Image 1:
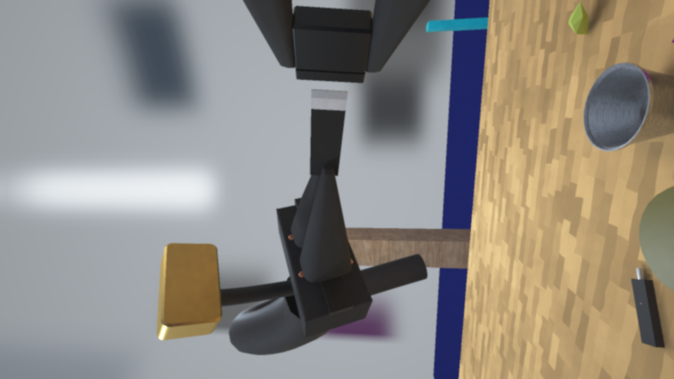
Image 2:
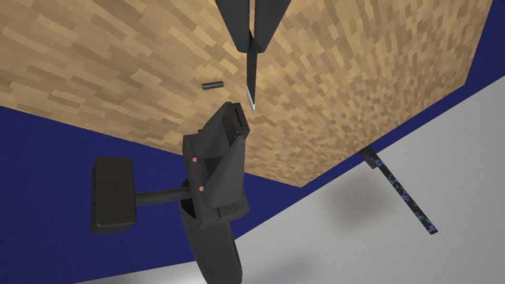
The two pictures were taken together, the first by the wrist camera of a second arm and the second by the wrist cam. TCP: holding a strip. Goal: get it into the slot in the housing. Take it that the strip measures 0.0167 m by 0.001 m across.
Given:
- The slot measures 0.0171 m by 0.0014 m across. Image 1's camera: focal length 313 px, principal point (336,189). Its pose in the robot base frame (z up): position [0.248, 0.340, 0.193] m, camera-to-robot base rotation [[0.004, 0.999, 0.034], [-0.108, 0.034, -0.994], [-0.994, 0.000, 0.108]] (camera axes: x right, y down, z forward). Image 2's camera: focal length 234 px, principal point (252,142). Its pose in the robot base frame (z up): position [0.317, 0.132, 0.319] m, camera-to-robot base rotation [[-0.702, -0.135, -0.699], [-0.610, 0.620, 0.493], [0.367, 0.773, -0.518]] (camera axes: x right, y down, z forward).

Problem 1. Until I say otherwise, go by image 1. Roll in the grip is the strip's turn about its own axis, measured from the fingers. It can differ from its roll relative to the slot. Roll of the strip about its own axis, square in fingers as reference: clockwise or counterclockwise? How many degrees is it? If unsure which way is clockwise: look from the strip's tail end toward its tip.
17° counterclockwise
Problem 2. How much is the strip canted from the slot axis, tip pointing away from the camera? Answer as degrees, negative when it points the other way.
16
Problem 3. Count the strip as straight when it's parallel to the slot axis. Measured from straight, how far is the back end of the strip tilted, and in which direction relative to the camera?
16°, toward the camera
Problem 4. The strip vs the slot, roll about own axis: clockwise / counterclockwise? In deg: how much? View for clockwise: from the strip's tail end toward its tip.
1° clockwise
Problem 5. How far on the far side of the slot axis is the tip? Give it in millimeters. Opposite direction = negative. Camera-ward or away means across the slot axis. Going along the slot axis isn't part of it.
4.7
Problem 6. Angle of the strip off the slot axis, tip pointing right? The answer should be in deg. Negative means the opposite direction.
1
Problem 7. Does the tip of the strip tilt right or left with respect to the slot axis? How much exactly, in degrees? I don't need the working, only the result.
1° right
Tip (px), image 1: (329,90)
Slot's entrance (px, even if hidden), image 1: (330,71)
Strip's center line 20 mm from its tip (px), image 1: (327,125)
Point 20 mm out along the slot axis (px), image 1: (329,104)
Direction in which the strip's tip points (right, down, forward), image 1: [0.08, -0.65, -0.76]
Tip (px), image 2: (250,102)
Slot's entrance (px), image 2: (238,116)
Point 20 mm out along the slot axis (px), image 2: (245,99)
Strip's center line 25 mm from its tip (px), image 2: (250,79)
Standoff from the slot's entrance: 16.2 mm
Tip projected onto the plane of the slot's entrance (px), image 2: (244,116)
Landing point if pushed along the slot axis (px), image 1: (330,62)
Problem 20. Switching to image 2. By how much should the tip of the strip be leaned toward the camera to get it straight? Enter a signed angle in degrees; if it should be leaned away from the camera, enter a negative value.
11°
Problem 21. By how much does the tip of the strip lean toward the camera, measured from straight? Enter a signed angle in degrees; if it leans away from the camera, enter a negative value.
-11°
